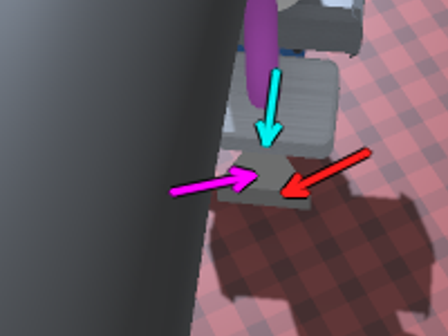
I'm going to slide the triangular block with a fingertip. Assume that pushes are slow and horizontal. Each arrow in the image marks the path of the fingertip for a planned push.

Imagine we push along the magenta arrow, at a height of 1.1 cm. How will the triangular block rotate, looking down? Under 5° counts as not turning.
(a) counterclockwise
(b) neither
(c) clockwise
a
